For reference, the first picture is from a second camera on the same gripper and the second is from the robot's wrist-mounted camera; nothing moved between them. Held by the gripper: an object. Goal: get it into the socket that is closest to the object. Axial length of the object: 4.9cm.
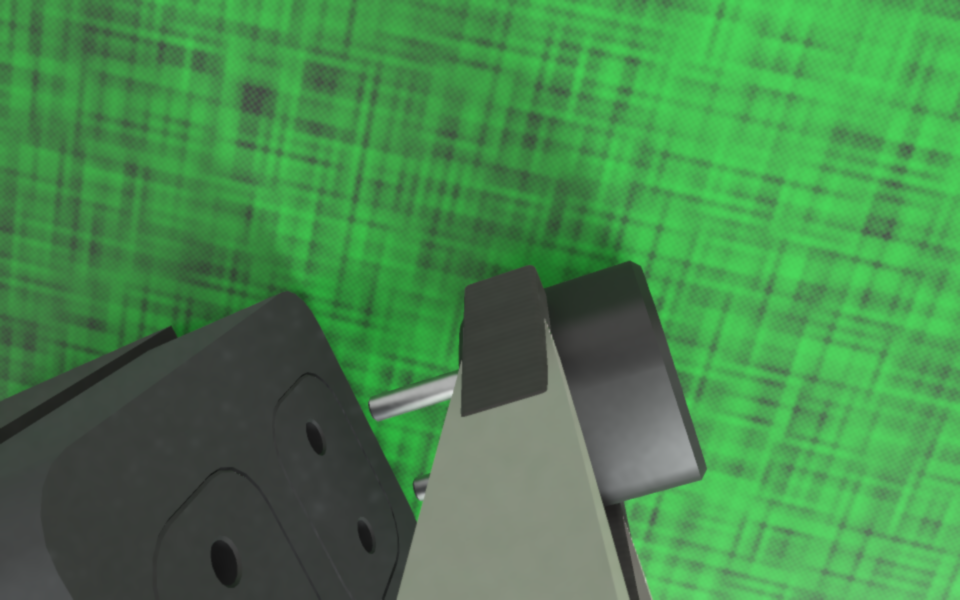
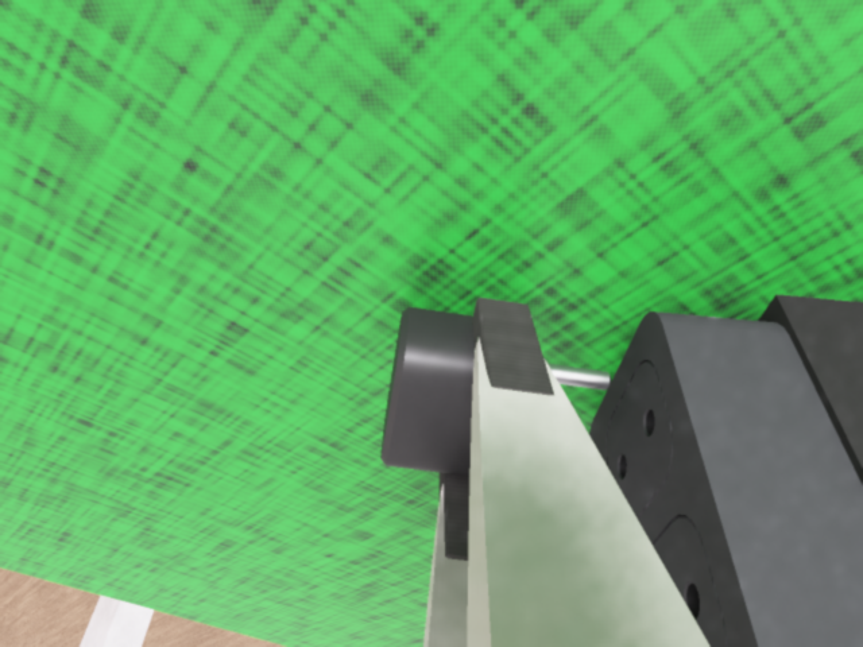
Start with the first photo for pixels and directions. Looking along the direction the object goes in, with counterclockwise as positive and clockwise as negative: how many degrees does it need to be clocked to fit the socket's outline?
-16.8°

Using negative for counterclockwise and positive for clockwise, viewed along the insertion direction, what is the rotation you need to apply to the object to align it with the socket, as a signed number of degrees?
+16.8°

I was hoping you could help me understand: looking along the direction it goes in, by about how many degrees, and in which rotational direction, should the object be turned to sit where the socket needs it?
16.8° clockwise

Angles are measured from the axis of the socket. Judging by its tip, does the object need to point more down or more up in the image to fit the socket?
down

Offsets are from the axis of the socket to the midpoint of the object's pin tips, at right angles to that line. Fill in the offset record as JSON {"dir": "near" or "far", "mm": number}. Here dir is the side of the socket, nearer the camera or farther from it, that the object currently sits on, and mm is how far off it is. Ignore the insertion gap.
{"dir": "far", "mm": 7.6}

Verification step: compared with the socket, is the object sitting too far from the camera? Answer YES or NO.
YES

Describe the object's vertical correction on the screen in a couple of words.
Move it down

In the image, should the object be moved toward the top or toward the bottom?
Bottom

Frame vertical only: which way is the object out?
Toward the top
